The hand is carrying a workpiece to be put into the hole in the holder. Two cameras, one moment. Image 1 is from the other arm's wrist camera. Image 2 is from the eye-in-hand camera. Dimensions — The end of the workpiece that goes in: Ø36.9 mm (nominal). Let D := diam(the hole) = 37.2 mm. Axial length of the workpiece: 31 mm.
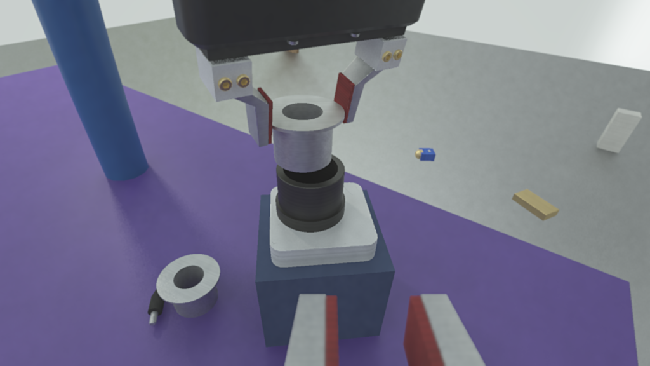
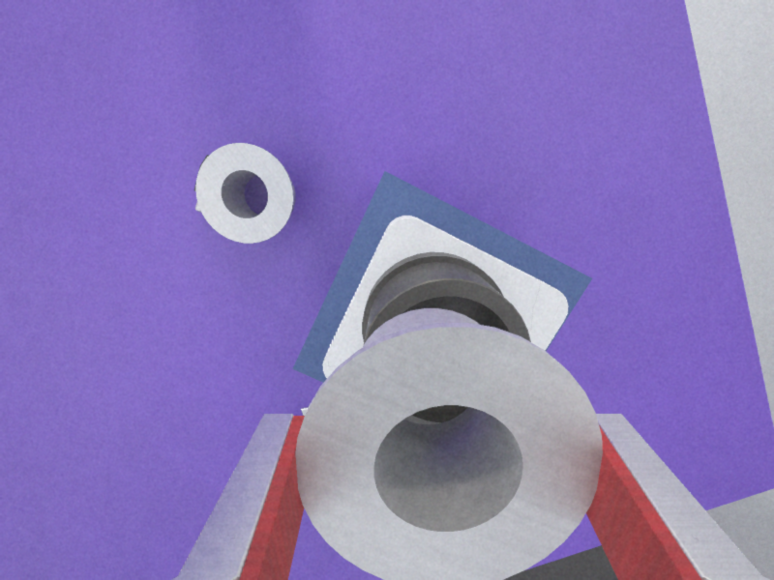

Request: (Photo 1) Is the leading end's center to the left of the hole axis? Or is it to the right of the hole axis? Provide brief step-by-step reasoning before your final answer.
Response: Leading end at (303, 156), hole at (310, 167)
Gap along the axis ≈ 10.6 mm
Pushed straight in, it lands at (303, 169)
Its miss has a component of 7.3 px left
Scale that way ≈ 1.49 px/mm
Offset = 7.3 / 1.49 = 4.9 mm
Answer: left
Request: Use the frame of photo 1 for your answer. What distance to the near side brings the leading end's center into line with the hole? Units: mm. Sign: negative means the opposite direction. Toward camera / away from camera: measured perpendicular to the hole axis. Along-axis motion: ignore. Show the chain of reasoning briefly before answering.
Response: Photo 1: leading end at (303, 156), hole at (310, 167)
Photo 2: leading end at (429, 380), hole at (446, 362)
Let g be the gap along the axis, d the offset away from photo 1's camera, and s the offset to the right in photo 1
s ≈ -4.9 mm
In photo 1 it looks 7.2 mm out along the axis: 0.83 g + 0.56 d + 0.01 s = 7.2
In photo 2 it looks 3.0 mm out along the axis: 0.43 g - 0.59 d + 0.68 s = 3.0
Solving: g = 10.7 mm, d = -2.9 mm
Answer: -2.9
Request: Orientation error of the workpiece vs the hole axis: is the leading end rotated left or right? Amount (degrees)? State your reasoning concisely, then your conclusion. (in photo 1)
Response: Leading end at (303, 156)
30 mm back along its center line: (302, 113)
If it were straight, that would be at (302, 112)
The difference has a component of 0.2 px right
At about 1.69 px/mm, that's 0.2 / 1.69 = 0.1 mm
Its back end leans asin(0.1 / 30) = 0° that way
Answer: 0°
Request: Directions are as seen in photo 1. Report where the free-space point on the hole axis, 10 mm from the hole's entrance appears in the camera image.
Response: (310, 154)
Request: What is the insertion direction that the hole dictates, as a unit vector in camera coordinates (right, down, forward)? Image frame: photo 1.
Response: [-0.03, 0.79, 0.61]
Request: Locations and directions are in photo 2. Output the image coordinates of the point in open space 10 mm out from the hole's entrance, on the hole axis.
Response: (452, 379)
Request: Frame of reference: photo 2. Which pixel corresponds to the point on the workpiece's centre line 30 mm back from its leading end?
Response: (447, 466)
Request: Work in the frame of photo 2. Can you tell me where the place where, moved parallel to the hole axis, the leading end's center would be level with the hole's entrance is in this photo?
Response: (425, 362)
